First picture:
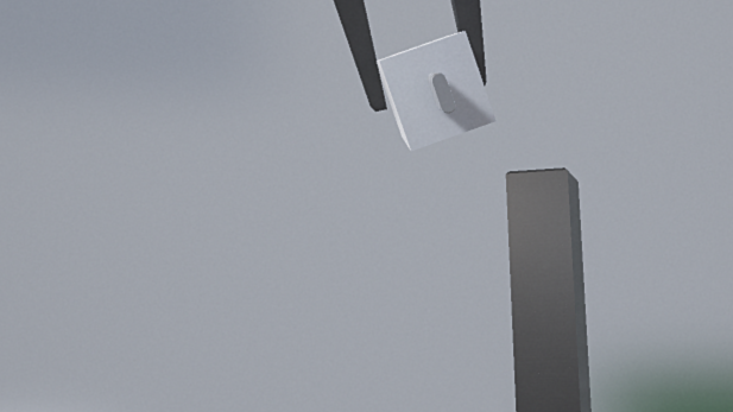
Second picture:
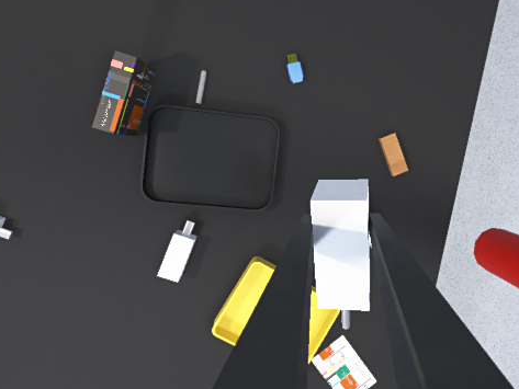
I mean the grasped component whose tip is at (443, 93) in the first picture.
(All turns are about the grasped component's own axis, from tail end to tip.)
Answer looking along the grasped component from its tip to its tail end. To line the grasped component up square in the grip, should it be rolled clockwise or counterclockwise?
clockwise

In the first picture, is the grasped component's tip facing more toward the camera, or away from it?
toward
